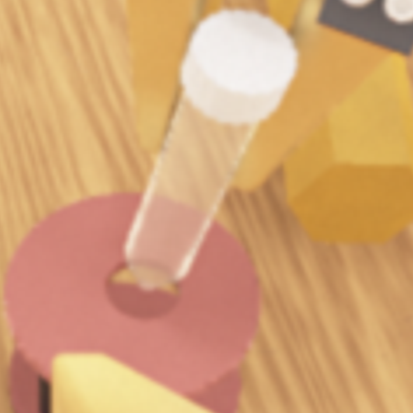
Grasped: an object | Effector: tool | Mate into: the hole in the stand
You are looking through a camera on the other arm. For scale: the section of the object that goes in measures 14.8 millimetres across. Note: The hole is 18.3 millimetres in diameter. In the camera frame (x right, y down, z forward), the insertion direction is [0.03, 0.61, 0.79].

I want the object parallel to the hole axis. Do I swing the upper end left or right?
Left
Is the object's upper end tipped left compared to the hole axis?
No
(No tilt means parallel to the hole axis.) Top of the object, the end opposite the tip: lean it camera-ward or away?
Away
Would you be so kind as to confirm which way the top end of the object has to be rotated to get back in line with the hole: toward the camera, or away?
Away
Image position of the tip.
(146, 282)
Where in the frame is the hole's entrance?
(143, 288)
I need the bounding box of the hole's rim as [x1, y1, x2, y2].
[105, 257, 181, 319]
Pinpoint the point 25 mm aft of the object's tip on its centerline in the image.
(168, 230)
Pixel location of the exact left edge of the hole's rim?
(105, 284)
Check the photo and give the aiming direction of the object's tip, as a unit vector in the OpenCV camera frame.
[-0.09, 0.48, 0.87]
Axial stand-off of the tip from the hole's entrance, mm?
1.8 mm
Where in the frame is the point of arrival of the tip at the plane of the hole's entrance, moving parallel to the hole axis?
(145, 286)
